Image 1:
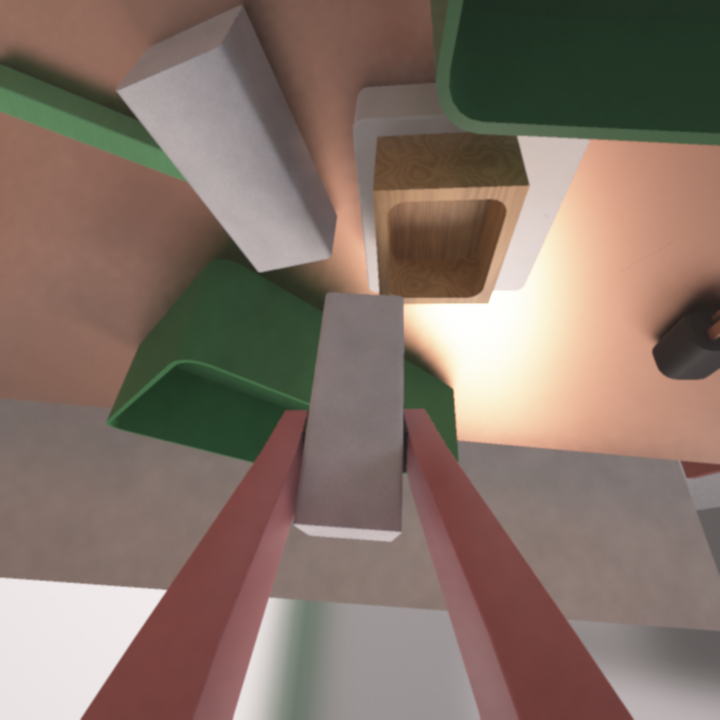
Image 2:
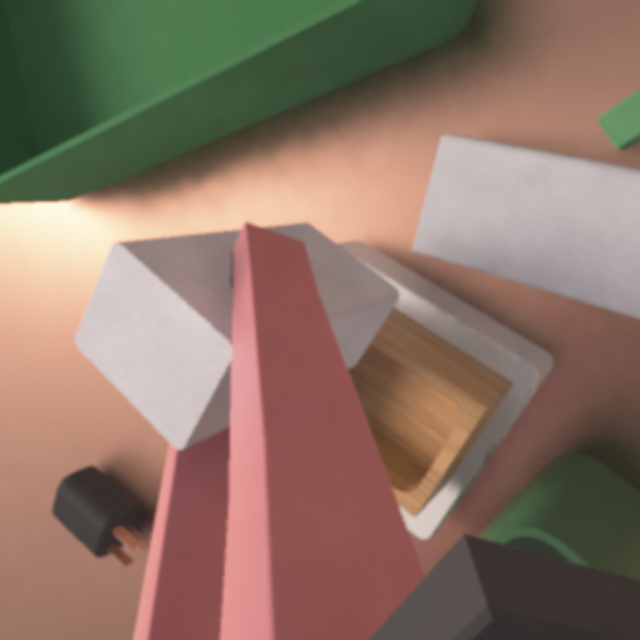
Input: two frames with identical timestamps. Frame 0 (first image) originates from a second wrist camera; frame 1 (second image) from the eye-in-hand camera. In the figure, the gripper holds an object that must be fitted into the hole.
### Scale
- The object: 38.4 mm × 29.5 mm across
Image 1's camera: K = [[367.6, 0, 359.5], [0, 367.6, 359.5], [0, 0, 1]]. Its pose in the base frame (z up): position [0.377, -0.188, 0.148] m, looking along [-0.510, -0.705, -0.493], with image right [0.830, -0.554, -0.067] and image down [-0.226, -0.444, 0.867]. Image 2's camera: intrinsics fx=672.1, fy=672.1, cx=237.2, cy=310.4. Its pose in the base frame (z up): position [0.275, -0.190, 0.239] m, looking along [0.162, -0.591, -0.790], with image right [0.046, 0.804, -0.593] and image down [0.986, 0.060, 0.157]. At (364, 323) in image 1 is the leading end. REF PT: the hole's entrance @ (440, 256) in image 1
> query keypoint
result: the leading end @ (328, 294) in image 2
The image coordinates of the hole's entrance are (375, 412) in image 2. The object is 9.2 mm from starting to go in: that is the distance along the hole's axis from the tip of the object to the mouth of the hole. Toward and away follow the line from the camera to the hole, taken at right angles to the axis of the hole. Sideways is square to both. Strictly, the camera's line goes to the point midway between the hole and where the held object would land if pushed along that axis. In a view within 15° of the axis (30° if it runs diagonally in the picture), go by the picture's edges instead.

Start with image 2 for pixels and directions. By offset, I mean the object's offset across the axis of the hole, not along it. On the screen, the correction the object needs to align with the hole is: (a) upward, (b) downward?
(b) downward
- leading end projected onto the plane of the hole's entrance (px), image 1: (365, 306)
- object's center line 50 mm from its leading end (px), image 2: (229, 322)
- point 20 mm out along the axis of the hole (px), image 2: (346, 431)
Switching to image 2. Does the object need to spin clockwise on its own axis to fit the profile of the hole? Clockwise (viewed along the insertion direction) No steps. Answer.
no
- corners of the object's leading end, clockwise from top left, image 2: (304, 219), (403, 292), (352, 369), (263, 295)
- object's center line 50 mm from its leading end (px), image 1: (355, 441)
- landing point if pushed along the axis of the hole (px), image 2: (342, 290)
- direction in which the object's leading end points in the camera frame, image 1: [0.07, -0.87, 0.49]
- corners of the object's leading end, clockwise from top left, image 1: (325, 291), (404, 295), (395, 349), (332, 346)
